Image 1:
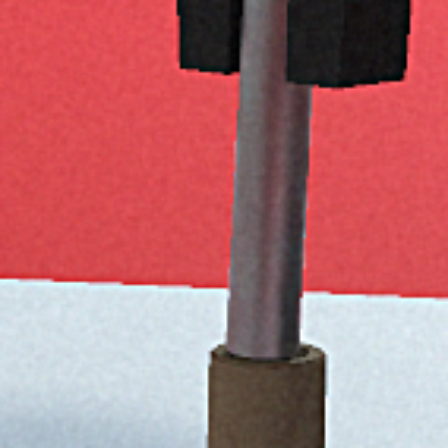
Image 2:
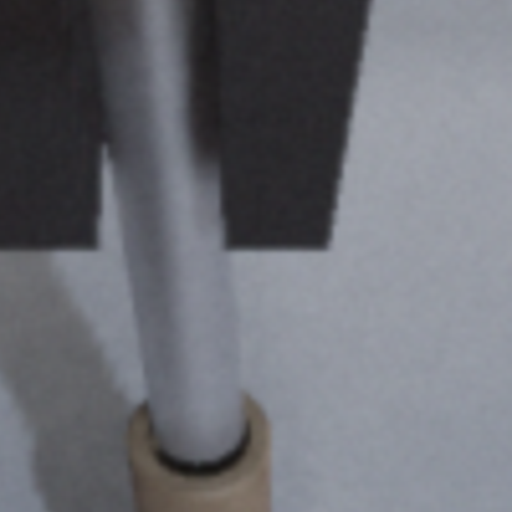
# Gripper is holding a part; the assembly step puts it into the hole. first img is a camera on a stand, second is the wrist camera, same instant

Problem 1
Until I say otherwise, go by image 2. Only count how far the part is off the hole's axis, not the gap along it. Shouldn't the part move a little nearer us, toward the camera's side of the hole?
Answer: Yes

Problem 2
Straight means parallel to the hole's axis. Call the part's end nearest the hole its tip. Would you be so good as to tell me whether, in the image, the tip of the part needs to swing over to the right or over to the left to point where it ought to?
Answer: It needs to swing 2° over to the left.

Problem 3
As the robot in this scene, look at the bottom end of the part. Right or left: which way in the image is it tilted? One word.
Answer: right

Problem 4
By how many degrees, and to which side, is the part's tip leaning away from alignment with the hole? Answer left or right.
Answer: 2 degrees, right
